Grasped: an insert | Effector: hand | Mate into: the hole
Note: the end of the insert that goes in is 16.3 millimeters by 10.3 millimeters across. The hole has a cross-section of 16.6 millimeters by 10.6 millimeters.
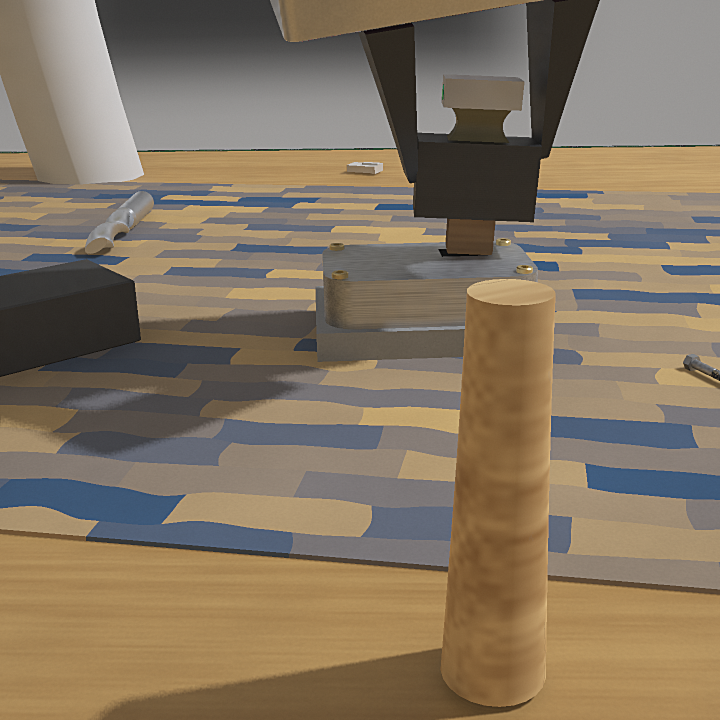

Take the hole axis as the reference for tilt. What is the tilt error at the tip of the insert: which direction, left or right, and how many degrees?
Left, 3.1°

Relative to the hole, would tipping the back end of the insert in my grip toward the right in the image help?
No

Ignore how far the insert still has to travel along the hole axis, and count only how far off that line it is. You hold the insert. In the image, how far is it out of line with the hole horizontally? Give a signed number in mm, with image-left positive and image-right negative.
-2.0 mm

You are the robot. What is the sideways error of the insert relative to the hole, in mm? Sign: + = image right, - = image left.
+2.0 mm

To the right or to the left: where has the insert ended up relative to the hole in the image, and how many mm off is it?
To the right, 2.0 mm
